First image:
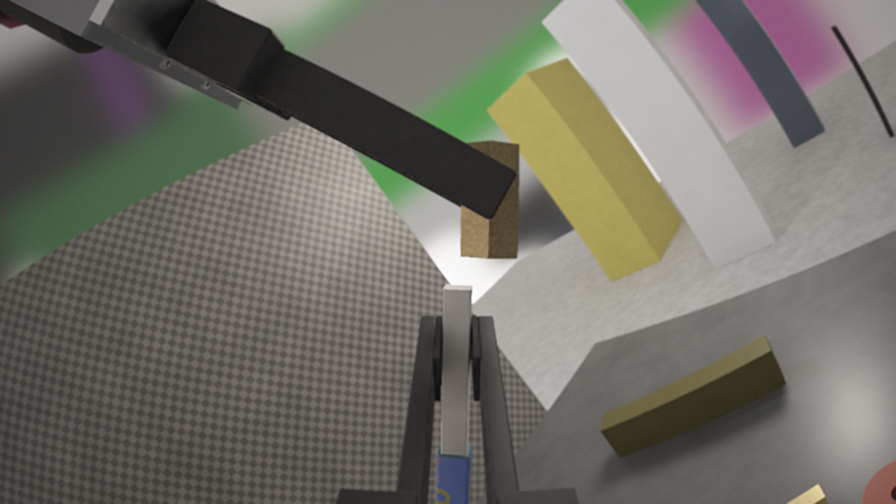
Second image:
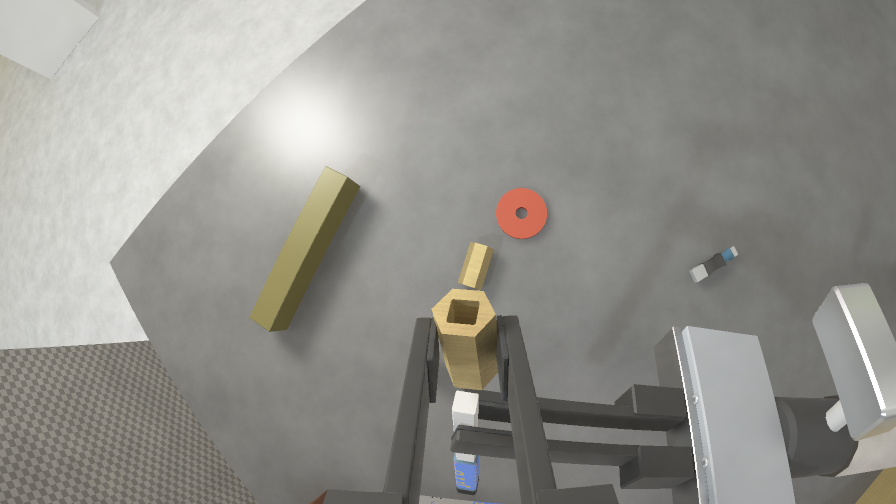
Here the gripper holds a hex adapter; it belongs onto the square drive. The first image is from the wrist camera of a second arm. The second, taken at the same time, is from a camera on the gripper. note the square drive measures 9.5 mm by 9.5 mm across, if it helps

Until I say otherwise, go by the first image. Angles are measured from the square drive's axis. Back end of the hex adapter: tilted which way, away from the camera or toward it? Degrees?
Away from the camera, 5°

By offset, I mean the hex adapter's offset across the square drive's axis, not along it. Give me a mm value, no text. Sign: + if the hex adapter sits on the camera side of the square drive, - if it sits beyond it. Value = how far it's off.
1.8

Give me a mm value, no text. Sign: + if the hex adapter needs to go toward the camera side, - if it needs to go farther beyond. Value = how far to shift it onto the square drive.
-1.8

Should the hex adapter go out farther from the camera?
Yes

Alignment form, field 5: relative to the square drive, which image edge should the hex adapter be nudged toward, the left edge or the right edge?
Left edge
